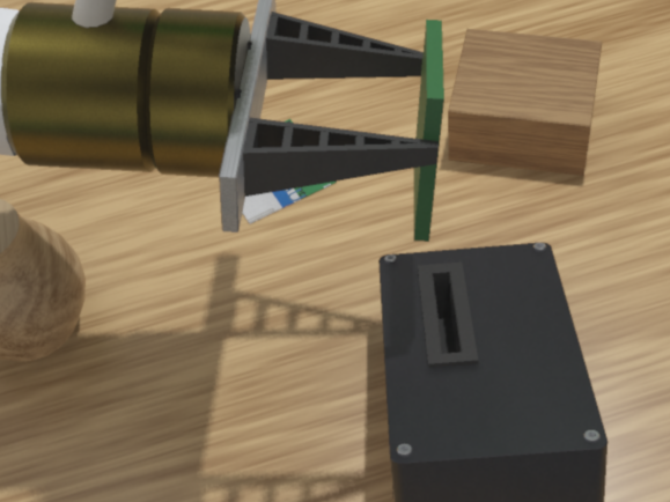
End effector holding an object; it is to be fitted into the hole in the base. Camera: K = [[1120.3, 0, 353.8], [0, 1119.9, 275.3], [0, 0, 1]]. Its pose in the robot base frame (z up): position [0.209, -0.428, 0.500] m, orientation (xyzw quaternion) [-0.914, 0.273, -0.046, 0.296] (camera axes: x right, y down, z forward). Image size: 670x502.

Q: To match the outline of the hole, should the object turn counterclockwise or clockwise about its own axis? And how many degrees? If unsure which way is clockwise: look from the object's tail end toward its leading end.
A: 3.5° counterclockwise
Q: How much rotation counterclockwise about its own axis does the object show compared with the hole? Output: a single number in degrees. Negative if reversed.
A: -3.5
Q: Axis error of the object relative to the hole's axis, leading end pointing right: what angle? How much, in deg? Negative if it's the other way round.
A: -7.3
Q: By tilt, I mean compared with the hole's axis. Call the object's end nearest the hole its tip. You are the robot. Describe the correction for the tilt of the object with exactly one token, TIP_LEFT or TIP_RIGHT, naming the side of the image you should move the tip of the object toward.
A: TIP_RIGHT
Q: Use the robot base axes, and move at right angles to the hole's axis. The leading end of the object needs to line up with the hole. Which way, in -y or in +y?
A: -y
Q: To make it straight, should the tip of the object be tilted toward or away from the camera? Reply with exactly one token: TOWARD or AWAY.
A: TOWARD
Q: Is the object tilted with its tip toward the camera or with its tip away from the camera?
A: It's tilted 6.9° with its tip away from the camera.
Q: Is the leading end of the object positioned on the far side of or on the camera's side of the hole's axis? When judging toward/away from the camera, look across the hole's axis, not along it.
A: far side
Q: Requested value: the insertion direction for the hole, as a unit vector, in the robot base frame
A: [-0.17, -0.31, -0.94]
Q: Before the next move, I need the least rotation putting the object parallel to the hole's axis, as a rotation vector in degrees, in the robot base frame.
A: [-9, -2, 2]
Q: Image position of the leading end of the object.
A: (421, 197)
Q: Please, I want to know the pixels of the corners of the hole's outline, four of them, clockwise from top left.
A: (432, 272), (449, 270), (461, 351), (442, 352)
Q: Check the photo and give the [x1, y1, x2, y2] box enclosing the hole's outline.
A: [432, 270, 461, 352]
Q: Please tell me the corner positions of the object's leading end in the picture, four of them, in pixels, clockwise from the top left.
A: (413, 157), (428, 157), (429, 242), (413, 241)
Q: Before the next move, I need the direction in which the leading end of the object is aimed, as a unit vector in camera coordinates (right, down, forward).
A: [-0.04, 0.75, 0.66]
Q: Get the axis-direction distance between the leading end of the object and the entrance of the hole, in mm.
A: 47.6
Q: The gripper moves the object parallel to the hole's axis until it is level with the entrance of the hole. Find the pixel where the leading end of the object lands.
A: (427, 292)
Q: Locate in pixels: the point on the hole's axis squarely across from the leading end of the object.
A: (441, 213)
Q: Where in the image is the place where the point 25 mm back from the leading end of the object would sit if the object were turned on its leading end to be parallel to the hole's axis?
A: (417, 142)
